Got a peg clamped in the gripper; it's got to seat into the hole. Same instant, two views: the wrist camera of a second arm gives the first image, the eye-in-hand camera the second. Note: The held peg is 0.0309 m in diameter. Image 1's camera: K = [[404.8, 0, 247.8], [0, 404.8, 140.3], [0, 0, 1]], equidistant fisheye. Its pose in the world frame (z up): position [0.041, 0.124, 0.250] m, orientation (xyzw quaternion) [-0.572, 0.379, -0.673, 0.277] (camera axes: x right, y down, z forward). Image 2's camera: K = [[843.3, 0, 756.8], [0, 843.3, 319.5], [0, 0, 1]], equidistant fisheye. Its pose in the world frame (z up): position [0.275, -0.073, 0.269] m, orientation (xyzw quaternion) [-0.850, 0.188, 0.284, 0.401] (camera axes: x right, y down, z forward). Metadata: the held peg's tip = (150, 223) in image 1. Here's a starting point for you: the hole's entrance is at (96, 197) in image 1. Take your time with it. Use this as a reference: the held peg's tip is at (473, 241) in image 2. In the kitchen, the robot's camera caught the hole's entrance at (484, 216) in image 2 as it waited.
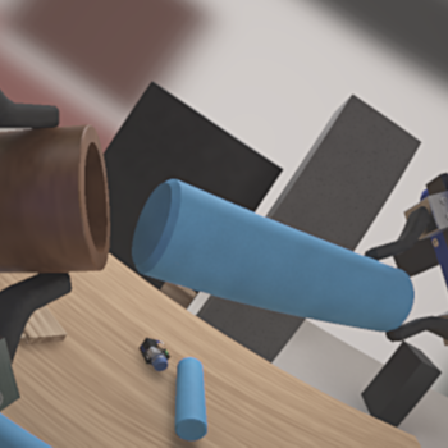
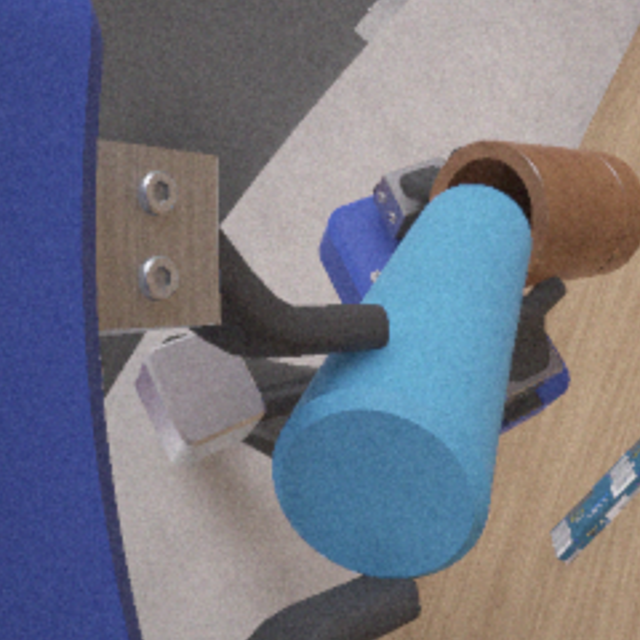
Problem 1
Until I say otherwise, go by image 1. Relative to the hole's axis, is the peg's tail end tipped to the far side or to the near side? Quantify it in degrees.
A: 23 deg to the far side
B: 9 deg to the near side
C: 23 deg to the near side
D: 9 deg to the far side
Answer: A
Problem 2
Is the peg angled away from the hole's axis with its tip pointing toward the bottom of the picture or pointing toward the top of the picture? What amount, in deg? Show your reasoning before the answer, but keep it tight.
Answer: Tip at (150, 223)
50 mm back along its center line: (277, 268)
If it were straight, that would be at (309, 207)
The difference has a component of 61.0 px toward the bottom of the picture
At about 2.91 px/mm, that's 61.0 / 2.91 = 21.0 mm
Its tail end leans asin(21.0 / 50) = 25° that way, so its tip points toward the top of the picture
Answer: Up, 25 deg
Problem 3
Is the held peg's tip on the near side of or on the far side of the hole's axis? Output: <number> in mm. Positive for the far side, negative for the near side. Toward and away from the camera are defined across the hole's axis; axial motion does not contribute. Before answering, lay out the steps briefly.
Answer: Image 1: tip at (150, 223), hole at (96, 197)
Image 2: tip at (473, 241), hole at (484, 216)
Let g be the gap along the axis, d the offset away from image 1's camera, and s the offset downward in image 1
s ≈ 8.7 mm
In image 1 it looks 15.5 mm out along the axis: 0.98 g + 0.19 d - 0.01 s = 15.5
In image 2 it looks 3.0 mm out along the axis: 0.6 g - 0.74 d - 0.31 s = 3.0
Solving: g = 15.0 mm, d = 4.5 mm
Answer: +4.5
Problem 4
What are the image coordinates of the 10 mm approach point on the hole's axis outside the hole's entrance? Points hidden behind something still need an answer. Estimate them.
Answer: (130, 195)
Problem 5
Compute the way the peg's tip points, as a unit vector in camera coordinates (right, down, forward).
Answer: [-0.80, -0.41, -0.44]
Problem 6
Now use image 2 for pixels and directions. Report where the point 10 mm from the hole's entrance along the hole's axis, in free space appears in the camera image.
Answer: (462, 217)
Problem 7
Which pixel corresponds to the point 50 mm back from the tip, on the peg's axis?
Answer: (445, 310)
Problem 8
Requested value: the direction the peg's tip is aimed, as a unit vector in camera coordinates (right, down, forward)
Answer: [-0.20, -0.37, 0.91]
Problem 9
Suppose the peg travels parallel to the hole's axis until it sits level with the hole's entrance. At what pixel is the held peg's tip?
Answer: (506, 238)
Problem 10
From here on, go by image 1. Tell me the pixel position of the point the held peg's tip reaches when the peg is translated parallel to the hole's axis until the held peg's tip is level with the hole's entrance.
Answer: (102, 226)
